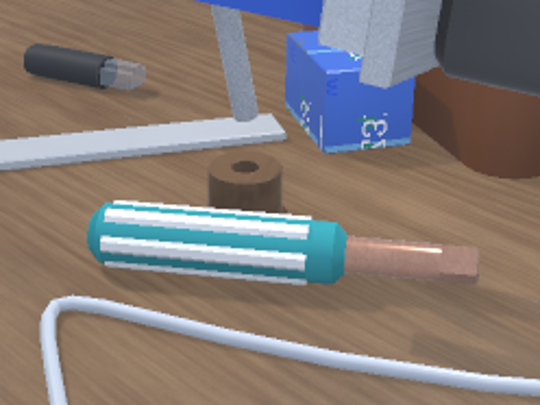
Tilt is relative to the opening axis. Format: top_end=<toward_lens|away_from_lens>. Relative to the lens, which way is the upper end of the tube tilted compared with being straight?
top_end=toward_lens

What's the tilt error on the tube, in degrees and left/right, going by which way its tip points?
9° right

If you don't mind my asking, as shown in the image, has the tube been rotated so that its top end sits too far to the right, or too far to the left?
Its top end sits 9° too far to the left.

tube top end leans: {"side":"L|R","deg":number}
{"side":"L","deg":9}
